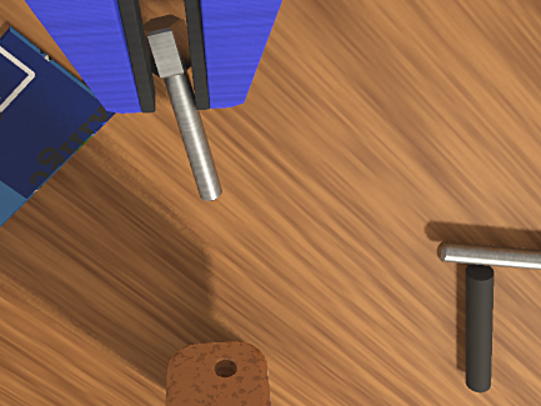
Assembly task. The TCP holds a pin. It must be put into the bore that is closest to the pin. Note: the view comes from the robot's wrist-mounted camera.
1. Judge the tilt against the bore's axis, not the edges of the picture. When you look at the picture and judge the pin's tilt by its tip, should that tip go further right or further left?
The tip should go further left.
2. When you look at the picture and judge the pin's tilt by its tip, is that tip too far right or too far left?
The tip is too far right.
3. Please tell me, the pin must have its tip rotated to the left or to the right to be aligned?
To the left.
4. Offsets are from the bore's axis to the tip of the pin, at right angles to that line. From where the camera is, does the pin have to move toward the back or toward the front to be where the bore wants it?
front
